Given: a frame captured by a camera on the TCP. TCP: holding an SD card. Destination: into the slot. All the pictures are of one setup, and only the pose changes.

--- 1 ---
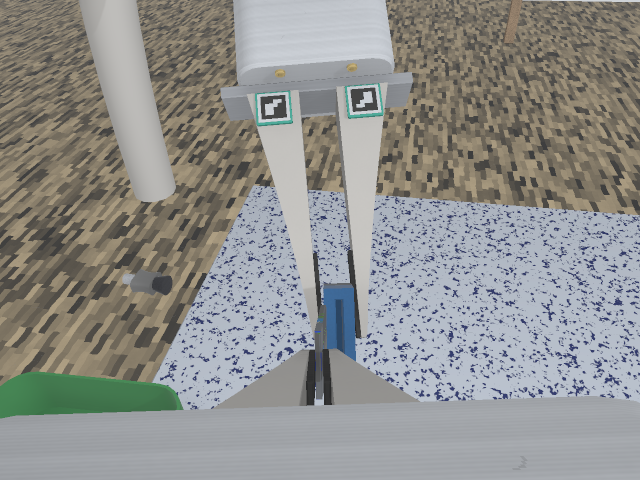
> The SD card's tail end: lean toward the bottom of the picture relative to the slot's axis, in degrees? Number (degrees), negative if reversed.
9
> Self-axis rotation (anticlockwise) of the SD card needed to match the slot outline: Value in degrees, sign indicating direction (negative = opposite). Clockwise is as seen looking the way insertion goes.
1
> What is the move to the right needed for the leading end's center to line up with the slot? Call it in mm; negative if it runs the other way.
6.5
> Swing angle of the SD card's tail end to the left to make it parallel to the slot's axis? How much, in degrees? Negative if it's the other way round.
-4
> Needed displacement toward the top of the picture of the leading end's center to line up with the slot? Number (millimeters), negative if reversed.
0.2
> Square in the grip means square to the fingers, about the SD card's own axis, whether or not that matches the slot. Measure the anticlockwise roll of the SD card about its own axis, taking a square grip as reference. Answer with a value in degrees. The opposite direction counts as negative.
0
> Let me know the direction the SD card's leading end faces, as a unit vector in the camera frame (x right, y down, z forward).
[0.06, -0.15, 0.99]

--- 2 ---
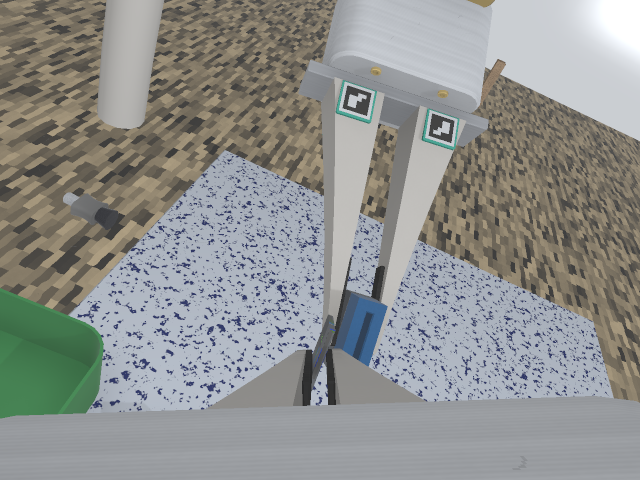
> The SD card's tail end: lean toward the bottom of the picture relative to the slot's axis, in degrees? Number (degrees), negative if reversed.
-2
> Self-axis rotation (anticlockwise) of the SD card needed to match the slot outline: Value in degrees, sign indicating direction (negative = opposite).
4
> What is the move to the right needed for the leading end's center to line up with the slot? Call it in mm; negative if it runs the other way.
17.2
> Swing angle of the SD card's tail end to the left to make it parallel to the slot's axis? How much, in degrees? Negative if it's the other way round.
-10
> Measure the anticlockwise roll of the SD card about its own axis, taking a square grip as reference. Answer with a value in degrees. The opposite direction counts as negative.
-23
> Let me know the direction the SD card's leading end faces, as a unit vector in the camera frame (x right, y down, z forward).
[-0.01, 0.00, 1.00]

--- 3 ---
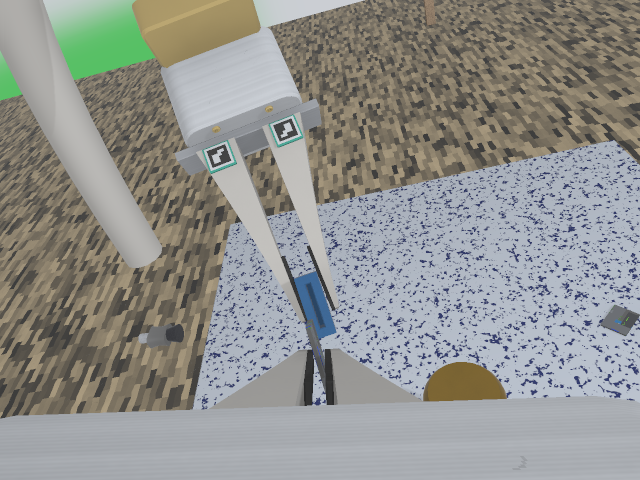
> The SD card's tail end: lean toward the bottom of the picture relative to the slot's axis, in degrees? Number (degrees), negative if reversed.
-3
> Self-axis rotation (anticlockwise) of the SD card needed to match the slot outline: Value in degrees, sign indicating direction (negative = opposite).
1
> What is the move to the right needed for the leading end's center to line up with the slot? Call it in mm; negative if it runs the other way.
-2.1
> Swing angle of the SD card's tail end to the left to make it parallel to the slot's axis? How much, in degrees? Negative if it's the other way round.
0
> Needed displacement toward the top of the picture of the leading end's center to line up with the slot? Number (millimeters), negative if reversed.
10.7
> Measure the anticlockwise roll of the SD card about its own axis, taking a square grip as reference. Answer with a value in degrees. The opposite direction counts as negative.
16
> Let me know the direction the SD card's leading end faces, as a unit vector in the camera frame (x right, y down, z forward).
[-0.01, 0.09, 1.00]

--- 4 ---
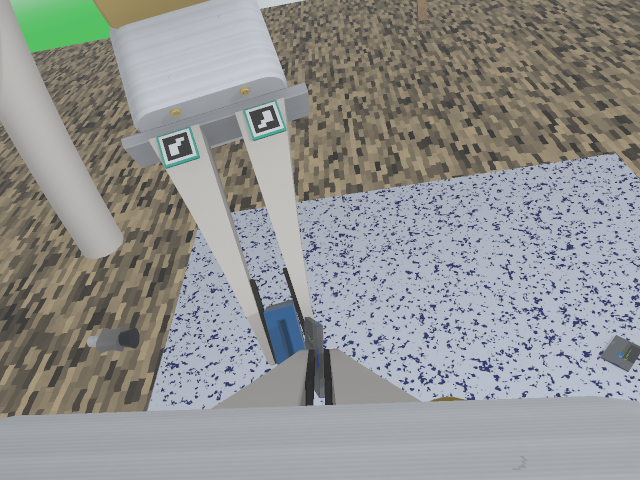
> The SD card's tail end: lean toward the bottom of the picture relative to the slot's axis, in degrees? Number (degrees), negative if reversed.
-2
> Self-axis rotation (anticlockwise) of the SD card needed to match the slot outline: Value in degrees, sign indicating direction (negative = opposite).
14
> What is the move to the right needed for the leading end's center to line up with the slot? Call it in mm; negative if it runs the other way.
-7.6
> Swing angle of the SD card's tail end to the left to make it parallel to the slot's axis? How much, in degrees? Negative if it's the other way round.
7
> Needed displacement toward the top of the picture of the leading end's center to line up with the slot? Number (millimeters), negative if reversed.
-2.6
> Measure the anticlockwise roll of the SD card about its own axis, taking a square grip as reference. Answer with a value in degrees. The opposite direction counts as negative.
0
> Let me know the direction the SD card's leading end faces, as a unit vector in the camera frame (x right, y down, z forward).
[-0.18, 0.06, 0.98]

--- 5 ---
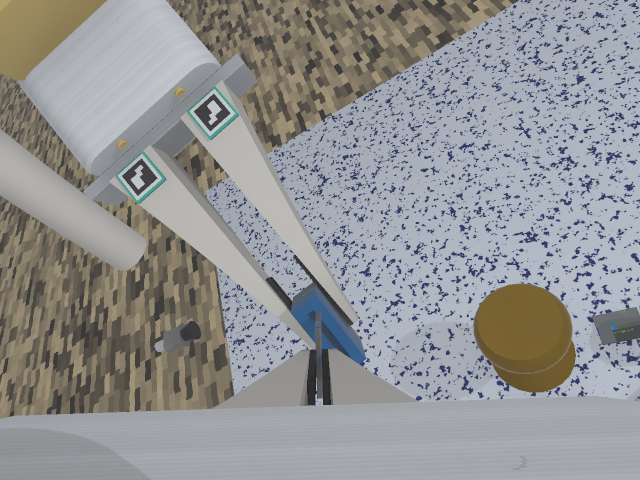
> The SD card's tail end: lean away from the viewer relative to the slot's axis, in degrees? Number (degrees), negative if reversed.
-9
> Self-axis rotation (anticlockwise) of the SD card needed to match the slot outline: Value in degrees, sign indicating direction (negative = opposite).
36
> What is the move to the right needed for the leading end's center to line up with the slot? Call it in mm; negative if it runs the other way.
4.1
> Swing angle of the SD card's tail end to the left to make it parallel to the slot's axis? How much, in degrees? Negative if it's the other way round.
0
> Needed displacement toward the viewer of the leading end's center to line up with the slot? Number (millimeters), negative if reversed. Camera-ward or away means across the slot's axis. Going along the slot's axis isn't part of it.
0.9
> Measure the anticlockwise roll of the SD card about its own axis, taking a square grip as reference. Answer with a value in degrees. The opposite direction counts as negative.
0
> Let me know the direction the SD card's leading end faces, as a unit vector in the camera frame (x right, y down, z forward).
[-0.01, 0.00, 1.00]

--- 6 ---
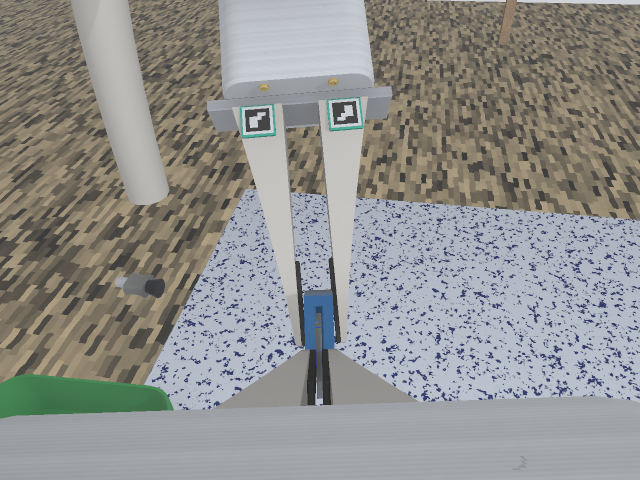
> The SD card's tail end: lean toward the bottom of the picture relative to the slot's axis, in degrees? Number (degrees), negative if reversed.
0
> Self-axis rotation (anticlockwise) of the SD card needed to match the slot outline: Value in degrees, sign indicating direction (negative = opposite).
0
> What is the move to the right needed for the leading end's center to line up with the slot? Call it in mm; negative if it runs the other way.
0.0
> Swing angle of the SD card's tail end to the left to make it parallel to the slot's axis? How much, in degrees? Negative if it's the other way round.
0
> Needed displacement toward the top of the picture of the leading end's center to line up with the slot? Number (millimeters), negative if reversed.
0.0
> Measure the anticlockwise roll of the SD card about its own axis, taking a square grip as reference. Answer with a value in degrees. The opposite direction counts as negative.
0
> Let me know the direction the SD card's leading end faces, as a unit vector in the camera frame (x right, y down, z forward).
[-0.01, 0.00, 1.00]

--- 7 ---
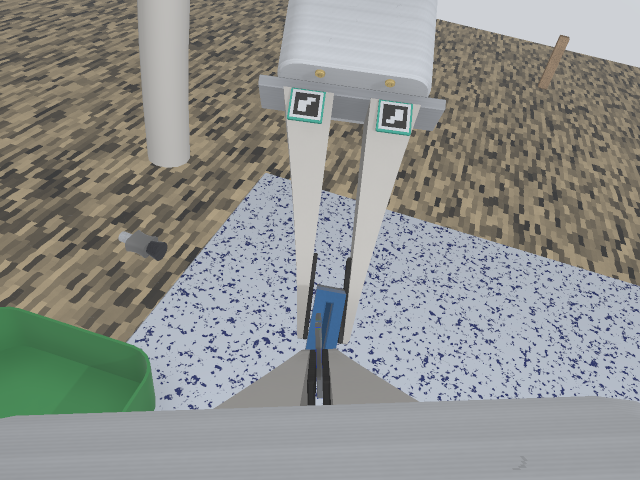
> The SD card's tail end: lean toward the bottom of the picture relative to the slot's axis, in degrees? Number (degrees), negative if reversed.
0
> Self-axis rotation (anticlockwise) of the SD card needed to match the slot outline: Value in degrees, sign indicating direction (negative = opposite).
-12
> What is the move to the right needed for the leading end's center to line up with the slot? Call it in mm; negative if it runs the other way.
2.0
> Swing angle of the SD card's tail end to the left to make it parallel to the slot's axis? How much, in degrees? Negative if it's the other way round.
0
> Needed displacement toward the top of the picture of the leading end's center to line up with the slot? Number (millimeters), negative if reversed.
2.4
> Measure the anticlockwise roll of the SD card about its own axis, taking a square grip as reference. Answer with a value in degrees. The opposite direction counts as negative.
0
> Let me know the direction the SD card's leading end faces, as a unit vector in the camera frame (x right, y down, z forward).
[-0.01, 0.00, 1.00]

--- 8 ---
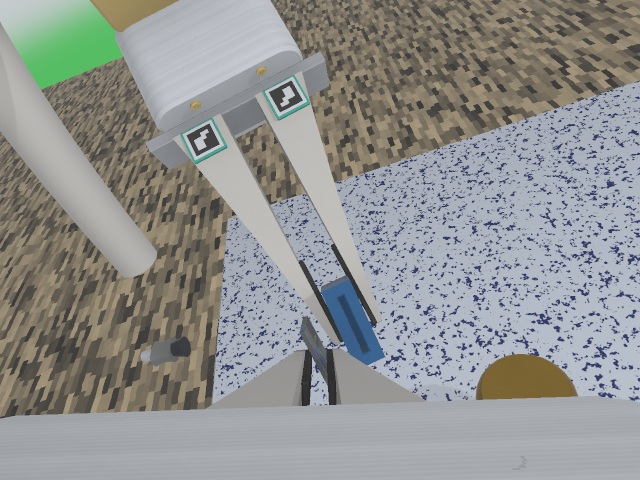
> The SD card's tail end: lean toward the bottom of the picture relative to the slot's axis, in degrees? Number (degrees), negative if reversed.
0
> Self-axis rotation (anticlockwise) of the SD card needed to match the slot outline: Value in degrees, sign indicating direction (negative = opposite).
-3
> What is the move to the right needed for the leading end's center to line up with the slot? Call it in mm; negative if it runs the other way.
13.7
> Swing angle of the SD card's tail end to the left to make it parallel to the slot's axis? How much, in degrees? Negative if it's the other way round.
0
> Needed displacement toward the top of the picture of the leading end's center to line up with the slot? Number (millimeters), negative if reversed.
7.2
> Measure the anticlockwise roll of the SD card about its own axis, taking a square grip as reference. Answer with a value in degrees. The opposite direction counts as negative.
26
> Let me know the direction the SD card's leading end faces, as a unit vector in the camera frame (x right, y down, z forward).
[-0.01, 0.00, 1.00]
